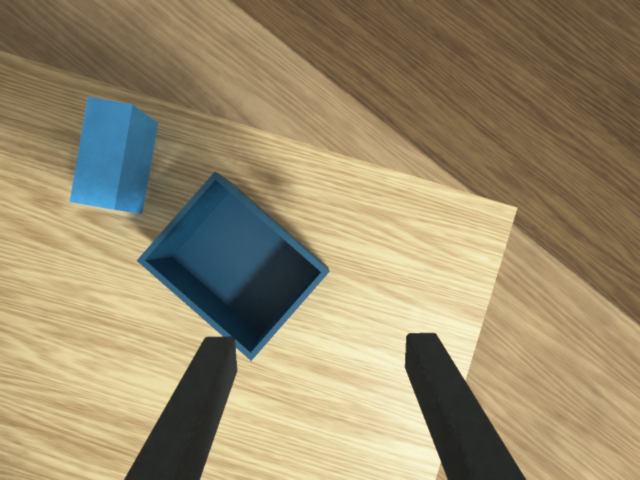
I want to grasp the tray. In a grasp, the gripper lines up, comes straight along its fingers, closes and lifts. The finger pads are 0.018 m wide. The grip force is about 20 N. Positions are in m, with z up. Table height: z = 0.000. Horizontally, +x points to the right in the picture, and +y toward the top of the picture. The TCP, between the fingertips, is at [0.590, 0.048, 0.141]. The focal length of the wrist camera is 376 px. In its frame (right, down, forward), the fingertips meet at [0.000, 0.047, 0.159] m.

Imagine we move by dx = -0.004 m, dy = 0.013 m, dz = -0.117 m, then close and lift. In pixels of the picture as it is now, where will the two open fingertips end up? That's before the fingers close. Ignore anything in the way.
[266, 288] and [363, 286]

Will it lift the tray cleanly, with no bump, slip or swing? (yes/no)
yes

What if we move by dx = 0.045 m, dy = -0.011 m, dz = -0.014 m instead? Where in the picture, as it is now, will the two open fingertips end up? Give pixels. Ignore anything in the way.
[342, 367] and [495, 364]

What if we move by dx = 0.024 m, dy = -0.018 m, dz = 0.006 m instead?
[292, 401] and [466, 398]
